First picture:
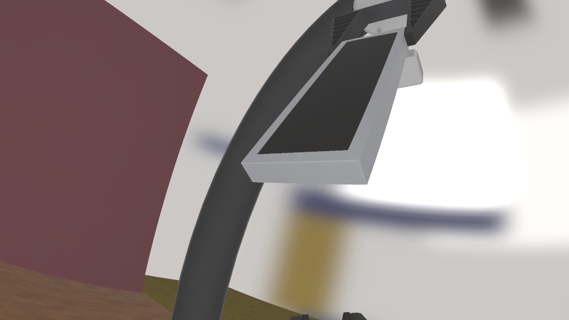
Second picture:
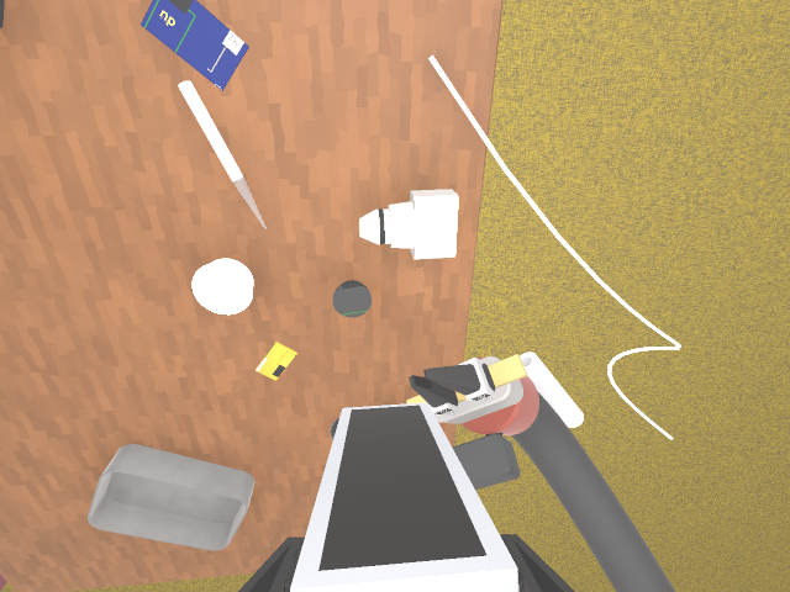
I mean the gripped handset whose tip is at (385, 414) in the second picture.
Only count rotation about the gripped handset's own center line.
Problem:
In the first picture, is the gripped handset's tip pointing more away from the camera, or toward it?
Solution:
toward

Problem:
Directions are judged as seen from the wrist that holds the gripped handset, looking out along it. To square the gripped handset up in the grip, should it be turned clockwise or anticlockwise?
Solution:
clockwise

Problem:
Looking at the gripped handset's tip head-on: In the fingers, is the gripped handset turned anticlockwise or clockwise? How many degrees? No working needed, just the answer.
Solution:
2.3° clockwise

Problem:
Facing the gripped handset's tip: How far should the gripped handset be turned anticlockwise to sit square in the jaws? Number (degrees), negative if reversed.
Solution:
2.3

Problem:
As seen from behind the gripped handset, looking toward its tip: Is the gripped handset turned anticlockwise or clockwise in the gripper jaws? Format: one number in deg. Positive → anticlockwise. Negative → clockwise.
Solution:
2.3
